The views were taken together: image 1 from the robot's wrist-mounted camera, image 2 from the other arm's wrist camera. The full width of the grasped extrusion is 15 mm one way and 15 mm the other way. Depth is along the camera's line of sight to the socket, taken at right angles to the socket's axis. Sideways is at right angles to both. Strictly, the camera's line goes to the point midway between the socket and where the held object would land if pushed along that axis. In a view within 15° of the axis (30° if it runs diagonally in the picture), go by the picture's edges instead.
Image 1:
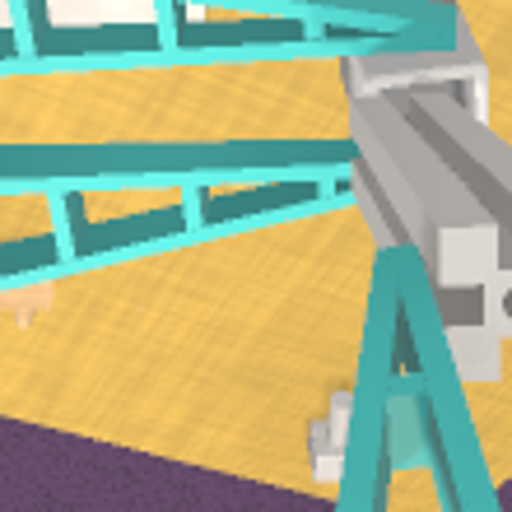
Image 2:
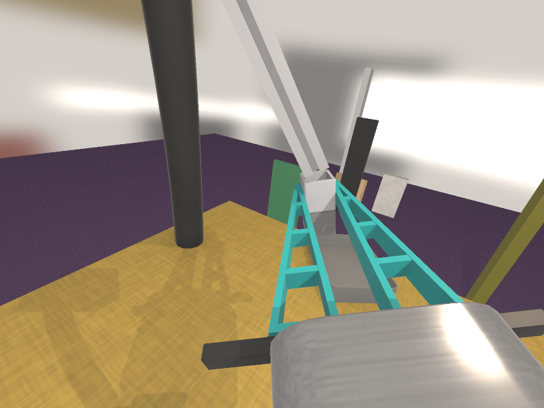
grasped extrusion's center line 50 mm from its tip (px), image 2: (279, 86)
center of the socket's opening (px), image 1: (428, 126)

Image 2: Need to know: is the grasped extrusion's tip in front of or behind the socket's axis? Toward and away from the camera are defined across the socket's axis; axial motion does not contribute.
in front

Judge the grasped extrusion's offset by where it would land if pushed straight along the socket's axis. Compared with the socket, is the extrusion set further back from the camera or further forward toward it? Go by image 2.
Further forward

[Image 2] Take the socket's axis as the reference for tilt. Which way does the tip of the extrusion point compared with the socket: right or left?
Right

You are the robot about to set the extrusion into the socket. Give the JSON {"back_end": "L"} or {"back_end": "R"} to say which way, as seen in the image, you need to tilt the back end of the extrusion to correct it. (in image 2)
{"back_end": "R"}
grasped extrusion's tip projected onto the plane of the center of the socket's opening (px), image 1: (390, 121)
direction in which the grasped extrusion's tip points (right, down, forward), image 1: [-0.01, -0.30, 0.95]
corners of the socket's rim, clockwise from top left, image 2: (302, 173), (326, 170), (332, 178), (306, 181)
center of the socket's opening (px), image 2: (316, 175)
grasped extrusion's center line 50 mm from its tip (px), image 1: (438, 196)
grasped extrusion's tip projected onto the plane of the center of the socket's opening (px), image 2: (315, 179)
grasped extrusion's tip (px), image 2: (315, 168)

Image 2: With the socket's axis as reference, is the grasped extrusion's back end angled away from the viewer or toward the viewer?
toward
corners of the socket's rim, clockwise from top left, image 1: (378, 89), (475, 76), (476, 162), (383, 174)

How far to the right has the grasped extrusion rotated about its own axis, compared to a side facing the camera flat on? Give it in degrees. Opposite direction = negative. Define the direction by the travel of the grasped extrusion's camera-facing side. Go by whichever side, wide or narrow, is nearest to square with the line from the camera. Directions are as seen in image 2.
-1
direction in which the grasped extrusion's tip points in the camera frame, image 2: [0.45, 0.78, 0.44]
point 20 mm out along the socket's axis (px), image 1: (450, 186)
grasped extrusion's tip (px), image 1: (397, 142)

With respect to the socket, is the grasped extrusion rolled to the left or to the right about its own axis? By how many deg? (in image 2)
left, 4°
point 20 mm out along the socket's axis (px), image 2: (315, 145)
